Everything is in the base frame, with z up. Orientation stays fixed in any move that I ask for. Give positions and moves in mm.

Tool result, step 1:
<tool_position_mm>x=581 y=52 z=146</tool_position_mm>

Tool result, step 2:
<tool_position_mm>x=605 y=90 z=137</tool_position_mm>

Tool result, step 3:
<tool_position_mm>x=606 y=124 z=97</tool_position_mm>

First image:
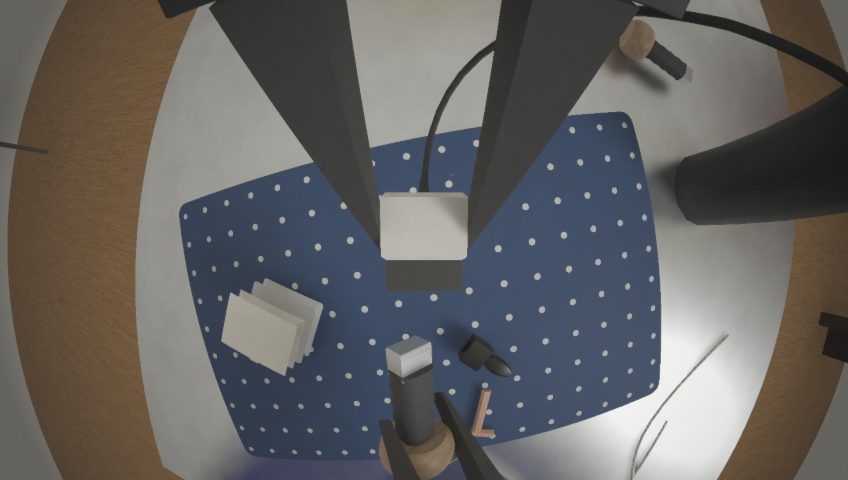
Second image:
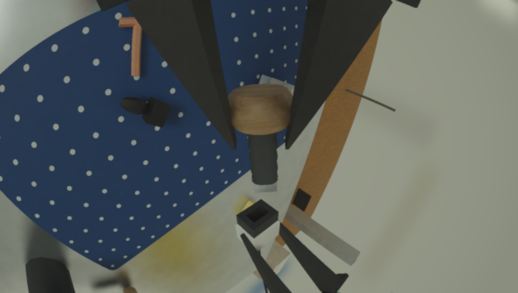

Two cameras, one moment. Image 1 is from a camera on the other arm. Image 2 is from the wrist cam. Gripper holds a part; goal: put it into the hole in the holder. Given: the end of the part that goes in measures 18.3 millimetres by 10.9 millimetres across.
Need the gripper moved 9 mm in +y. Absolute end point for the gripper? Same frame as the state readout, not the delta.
x=606 y=133 z=97
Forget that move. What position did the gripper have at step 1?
x=581 y=52 z=146
